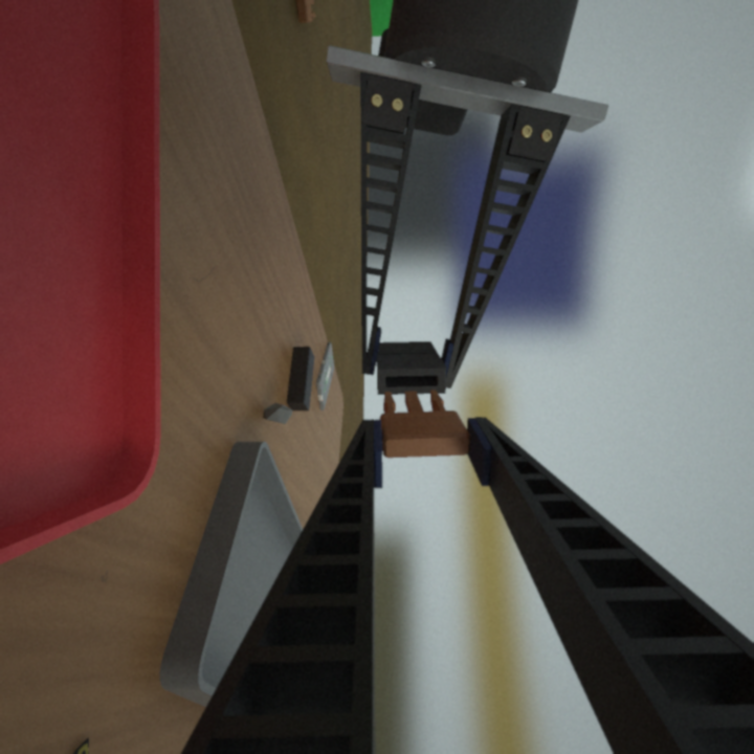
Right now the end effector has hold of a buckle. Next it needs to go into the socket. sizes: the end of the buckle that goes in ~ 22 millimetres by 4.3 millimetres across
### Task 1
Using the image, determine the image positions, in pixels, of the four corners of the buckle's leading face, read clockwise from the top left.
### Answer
(384, 391), (436, 390), (435, 400), (384, 402)

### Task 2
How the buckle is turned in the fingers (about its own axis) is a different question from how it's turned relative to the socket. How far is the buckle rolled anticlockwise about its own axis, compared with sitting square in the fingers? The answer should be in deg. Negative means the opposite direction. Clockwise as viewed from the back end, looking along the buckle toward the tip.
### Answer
0

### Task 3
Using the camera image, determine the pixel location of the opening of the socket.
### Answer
(411, 381)

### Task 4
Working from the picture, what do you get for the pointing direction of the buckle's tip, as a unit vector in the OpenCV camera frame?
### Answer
[-0.04, -0.30, 0.95]

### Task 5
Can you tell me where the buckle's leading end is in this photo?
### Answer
(410, 396)

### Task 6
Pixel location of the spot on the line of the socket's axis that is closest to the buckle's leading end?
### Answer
(415, 395)

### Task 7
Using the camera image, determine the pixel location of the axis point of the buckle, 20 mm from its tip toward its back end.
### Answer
(416, 415)

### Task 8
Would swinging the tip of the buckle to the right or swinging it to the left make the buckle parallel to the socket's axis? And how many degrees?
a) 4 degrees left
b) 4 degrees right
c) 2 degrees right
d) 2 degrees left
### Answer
c

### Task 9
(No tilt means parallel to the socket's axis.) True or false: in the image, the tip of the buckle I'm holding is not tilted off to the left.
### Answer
False

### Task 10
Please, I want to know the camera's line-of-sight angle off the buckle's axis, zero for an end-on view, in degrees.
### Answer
21

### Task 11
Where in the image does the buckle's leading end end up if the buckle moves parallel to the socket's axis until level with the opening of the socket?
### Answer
(406, 381)

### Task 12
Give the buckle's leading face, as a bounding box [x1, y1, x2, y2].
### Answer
[384, 390, 436, 402]

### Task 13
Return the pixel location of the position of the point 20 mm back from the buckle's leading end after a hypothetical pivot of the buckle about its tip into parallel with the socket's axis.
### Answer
(415, 415)

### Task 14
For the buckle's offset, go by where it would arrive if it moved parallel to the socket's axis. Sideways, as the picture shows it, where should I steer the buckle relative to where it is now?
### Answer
Further right

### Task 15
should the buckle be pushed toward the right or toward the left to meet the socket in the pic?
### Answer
toward the right

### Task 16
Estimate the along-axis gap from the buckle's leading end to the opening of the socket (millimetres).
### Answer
18.9
